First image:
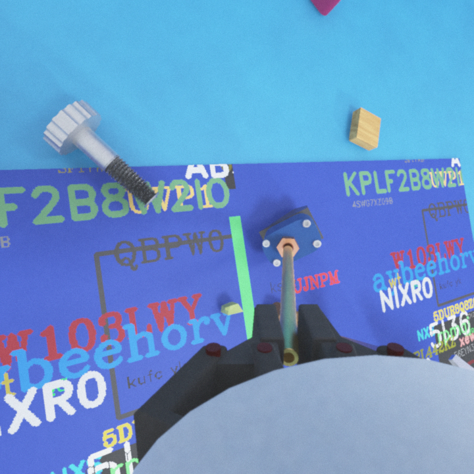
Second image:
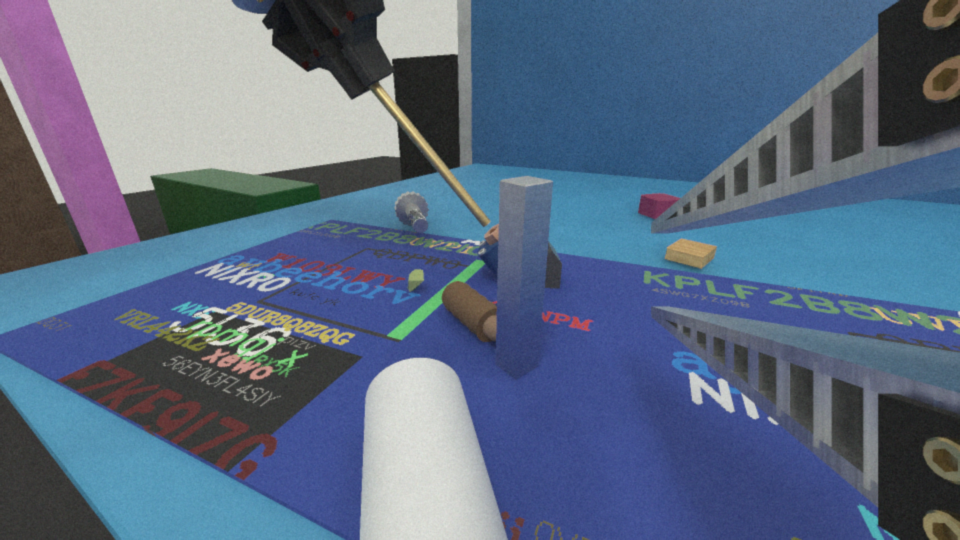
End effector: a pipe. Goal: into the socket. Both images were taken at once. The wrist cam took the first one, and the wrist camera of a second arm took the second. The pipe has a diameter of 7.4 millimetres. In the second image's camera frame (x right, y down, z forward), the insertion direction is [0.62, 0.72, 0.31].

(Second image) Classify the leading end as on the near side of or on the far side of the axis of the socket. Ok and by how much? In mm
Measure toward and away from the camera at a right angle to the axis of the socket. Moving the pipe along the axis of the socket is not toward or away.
0.0 mm
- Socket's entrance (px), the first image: [287, 248]
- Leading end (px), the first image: [287, 250]
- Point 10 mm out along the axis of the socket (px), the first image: [287, 251]
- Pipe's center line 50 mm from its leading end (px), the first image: [287, 272]
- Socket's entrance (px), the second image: [492, 230]
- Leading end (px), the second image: [486, 223]
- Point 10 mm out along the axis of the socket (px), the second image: [484, 220]
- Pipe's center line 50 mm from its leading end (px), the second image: [443, 171]
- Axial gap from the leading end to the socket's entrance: 6.8 mm
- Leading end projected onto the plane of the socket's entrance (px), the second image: [492, 230]
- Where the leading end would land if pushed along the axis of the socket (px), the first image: [287, 248]
